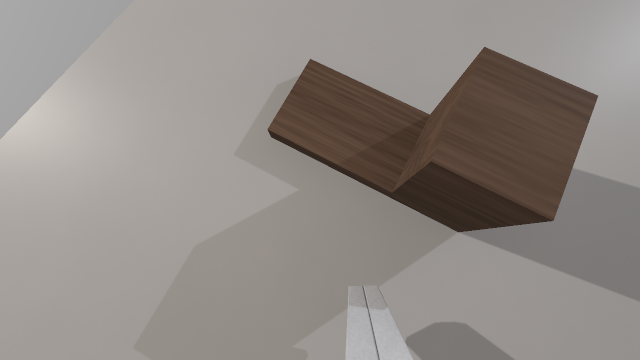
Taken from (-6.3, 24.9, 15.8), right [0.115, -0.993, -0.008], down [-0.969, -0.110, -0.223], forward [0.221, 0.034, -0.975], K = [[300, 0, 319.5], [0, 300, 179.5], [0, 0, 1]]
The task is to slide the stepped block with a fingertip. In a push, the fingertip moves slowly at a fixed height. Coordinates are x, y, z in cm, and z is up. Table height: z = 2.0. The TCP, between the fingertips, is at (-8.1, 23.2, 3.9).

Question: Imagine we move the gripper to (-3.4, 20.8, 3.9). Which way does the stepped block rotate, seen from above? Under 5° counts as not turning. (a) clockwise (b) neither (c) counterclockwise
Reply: c
